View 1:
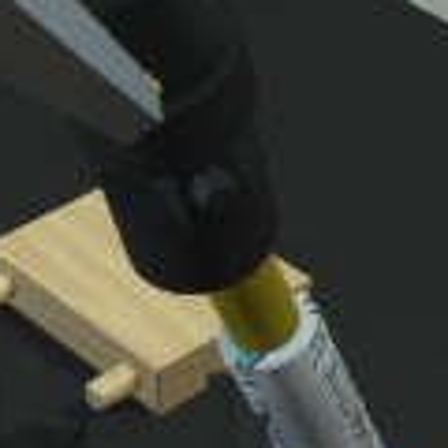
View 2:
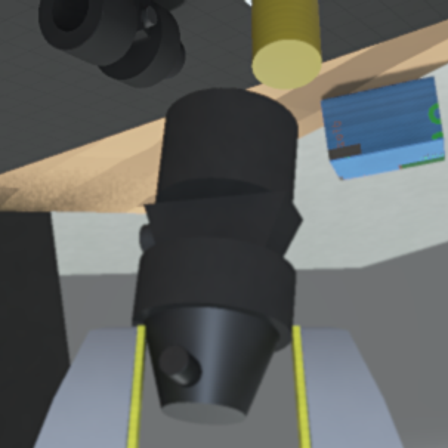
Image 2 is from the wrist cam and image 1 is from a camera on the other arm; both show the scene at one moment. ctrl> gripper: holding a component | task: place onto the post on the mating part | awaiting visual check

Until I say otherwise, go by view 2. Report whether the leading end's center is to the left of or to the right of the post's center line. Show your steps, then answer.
Leading end at [231, 125], post at [287, 65]
Gap along the axis ≈ 13.3 mm
Pushed straight on, it lands at [231, 65]
Its miss has a component of 55.6 px to the left
Scale that way ≈ 5.74 px/mm
Offset = 55.6 / 5.74 = 9.7 mm
Final answer: Left
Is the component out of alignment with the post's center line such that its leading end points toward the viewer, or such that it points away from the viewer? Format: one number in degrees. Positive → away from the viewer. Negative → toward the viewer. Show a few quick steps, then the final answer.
If it were straight, the component would be seen about 50° from end-on
It's seen about 58° from end-on
Its tail end leans 58 - 50 = 8° away from the viewer, so its leading end points toward the viewer
Final answer: -8
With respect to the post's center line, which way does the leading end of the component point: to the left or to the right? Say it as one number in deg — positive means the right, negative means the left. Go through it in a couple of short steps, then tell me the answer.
Leading end at [231, 125]
50 mm back along its center line: [203, 413]
If it were straight, that would be at [233, 399]
The difference has a component of 32.7 px to the left
At about 6.74 px/mm, that's 32.7 / 6.74 = 4.9 mm
Its tail end leans asin(4.9 / 50) = 6° that way, so its leading end points to the right
Final answer: 6
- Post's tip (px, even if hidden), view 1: [224, 245]
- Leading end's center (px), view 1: [202, 233]
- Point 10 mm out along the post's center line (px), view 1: [202, 202]
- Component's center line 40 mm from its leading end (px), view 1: [138, 29]
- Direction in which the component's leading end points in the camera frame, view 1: [0.19, 0.59, 0.79]
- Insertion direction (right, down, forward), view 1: [0.34, 0.61, 0.71]
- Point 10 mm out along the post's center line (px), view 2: [288, 110]
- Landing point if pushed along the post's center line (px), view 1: [233, 290]
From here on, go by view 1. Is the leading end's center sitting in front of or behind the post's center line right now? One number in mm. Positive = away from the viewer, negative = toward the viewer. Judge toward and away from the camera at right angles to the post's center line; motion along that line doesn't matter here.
-9.5
